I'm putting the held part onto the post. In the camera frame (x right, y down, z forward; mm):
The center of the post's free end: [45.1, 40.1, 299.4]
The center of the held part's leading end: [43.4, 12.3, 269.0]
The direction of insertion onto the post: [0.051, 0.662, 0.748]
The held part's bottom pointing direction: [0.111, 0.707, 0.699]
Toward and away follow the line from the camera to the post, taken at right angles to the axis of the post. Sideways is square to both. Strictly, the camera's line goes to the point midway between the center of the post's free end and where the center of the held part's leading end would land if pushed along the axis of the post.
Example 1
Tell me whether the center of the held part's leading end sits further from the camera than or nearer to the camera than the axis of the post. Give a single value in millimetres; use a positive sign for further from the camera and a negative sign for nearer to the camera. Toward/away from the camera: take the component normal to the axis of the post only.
1
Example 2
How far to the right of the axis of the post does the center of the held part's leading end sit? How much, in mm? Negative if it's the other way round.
0
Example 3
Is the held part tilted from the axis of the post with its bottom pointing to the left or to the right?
Right
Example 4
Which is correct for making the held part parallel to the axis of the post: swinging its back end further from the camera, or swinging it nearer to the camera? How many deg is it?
3° nearer
